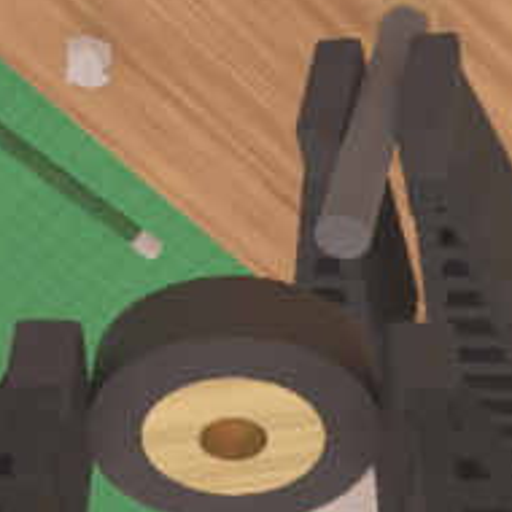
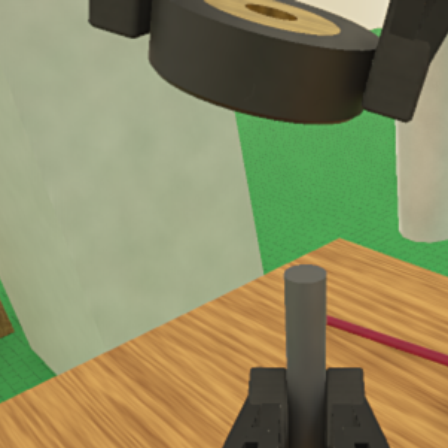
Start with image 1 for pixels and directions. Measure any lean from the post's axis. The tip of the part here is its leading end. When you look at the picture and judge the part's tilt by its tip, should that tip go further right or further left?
The tip should go further right.

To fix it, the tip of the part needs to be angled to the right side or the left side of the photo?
It needs to be angled to the right side.

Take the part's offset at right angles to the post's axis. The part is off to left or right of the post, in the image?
Left

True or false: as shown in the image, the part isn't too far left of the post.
False
